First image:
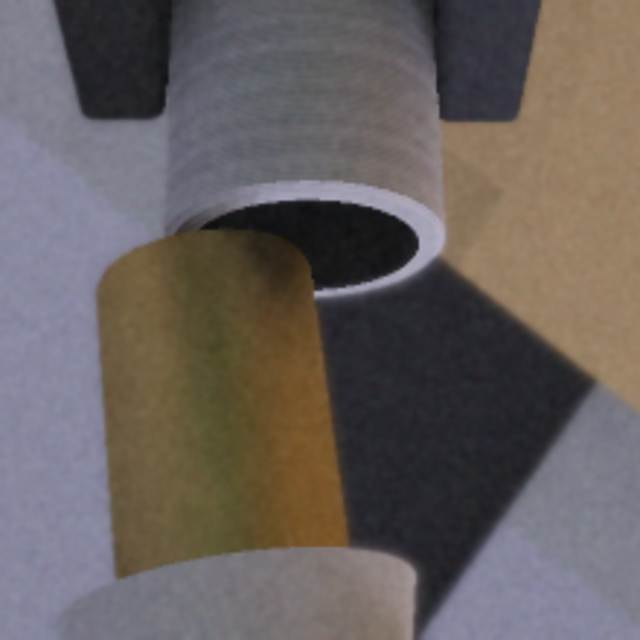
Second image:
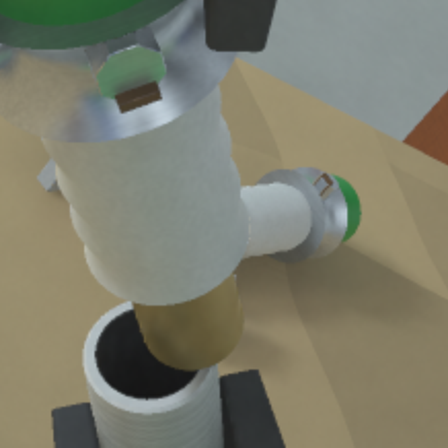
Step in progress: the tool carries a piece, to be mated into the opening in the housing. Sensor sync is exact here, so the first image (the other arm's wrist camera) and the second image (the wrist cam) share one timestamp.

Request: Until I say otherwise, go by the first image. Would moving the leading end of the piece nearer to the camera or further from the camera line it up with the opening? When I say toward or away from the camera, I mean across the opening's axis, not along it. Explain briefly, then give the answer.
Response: The first image: leading end at (202, 274), opening at (304, 247)
The second image: leading end at (193, 326), opening at (149, 351)
Let g be the gap along the axis, d the offset away from the first image's camera, and s the offset to the right in the first image
s ≈ -5.7 mm
In the first image it looks 1.4 mm out along the axis: 0.92 g + 0.39 d + 0.01 s = 1.4
In the second image it looks 2.1 mm out along the axis: 0.58 g + 0.82 d - 0.04 s = 2.1
Solving: g = 0.9 mm, d = 1.7 mm
So: Nearer

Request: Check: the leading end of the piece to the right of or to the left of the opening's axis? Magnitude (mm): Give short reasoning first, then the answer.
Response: Leading end at (202, 274), opening at (304, 247)
Gap along the axis ≈ 0.9 mm
Pushed straight in, it lands at (203, 260)
Its miss has a component of 101.7 px to the left
Scale that way ≈ 17.73 px/mm
Offset = 101.7 / 17.73 = 5.7 mm
So: 5.7 mm left

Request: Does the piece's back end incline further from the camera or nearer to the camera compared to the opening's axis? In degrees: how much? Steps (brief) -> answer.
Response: If it were straight, the piece would be seen about 68° from end-on
It's seen about 66° from end-on
Its back end leans 68 - 66 = 2° nearer to the camera, so its leading end points further from the camera
So: 2° nearer

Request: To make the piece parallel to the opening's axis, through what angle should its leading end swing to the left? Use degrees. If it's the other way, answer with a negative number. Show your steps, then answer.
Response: Leading end at (202, 274)
10 mm back along its center line: (220, 446)
If it were straight, that would be at (198, 449)
The difference has a component of 22.1 px to the right
At about 18.74 px/mm, that's 22.1 / 18.74 = 1.2 mm
Its back end leans asin(1.2 / 10) = 7° that way, so its leading end points to the left
So: -7
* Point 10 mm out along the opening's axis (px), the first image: (306, 422)
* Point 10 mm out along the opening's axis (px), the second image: (142, 298)
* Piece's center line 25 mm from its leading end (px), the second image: (154, 193)
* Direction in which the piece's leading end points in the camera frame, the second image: [0.23, 0.74, 0.63]
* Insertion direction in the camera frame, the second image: [0.12, 0.78, 0.61]
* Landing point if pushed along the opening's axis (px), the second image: (194, 330)

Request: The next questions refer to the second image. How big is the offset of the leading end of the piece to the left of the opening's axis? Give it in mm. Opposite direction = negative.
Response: -5.6
